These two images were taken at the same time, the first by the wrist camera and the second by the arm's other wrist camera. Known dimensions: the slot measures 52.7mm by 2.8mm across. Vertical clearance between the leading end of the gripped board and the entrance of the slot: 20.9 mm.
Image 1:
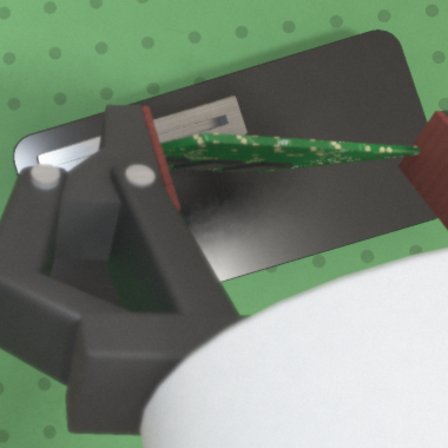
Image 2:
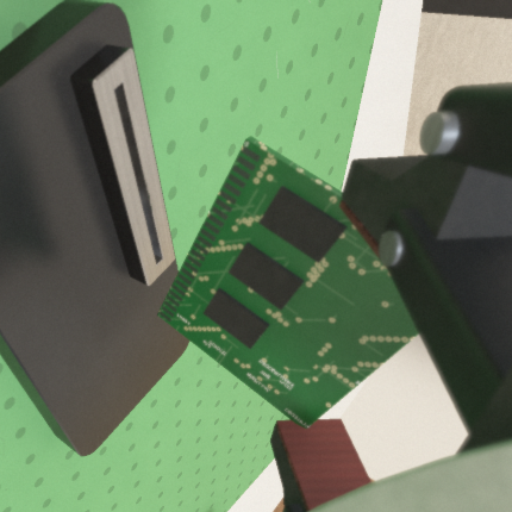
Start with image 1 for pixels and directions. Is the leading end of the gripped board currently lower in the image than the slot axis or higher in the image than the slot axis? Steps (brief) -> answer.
Leading end at [175, 166], slot at [142, 144]
Gap along the axis ≈ 20.9 mm
Pushed straight in, it lands at [154, 167]
Its miss has a component of 22.4 px down in the image
Scale that way ≈ 3.35 px/mm
Offset = 22.4 / 3.35 = 6.7 mm
So: Lower

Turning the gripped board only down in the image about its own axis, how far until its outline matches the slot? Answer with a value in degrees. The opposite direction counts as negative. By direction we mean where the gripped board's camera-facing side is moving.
18

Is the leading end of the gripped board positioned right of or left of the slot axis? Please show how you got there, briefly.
Leading end at [175, 166], slot at [142, 144]
Gap along the axis ≈ 20.9 mm
Pushed straight in, it lands at [154, 167]
Its miss has a component of 12.0 px right
Scale that way ≈ 3.38 px/mm
Offset = 12.0 / 3.38 = 3.6 mm
So: Right

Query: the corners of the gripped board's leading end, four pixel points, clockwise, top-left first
[88, 159], [253, 167], [253, 173], [88, 166]

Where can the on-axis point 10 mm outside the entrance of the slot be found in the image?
[150, 143]

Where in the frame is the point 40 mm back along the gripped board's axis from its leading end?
[305, 147]

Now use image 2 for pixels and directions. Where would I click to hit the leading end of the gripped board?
[195, 240]

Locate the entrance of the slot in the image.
[142, 187]

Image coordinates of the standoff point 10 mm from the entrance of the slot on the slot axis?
[175, 199]

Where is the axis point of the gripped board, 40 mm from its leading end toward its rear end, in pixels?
[359, 356]

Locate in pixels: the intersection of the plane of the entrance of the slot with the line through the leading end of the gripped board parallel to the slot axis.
[123, 211]

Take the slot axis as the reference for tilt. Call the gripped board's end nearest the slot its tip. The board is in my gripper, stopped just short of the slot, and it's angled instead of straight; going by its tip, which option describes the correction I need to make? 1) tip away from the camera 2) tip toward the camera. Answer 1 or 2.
1

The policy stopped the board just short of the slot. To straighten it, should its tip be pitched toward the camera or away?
Its tip should be pitched away from the camera.
